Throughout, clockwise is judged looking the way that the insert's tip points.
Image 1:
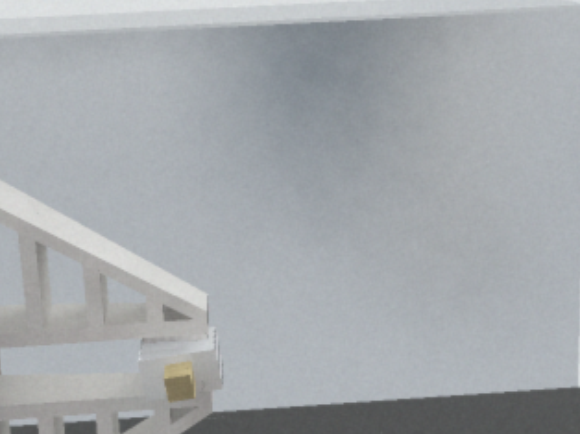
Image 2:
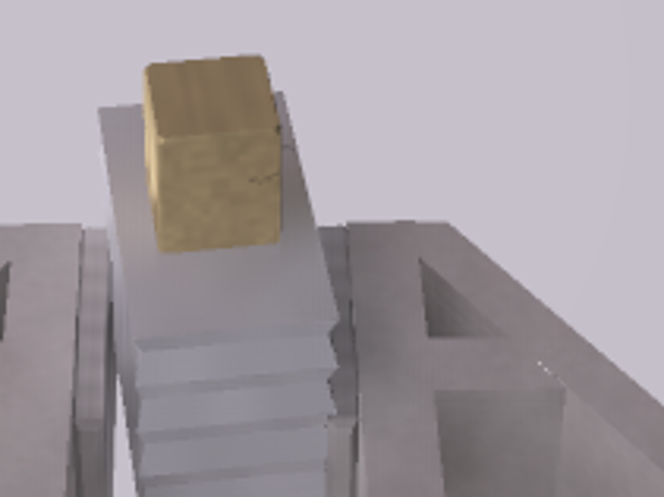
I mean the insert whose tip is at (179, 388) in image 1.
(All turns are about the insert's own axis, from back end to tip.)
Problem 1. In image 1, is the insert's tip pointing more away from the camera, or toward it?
Toward
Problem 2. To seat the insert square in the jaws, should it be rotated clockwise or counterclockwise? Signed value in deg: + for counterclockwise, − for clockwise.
+7
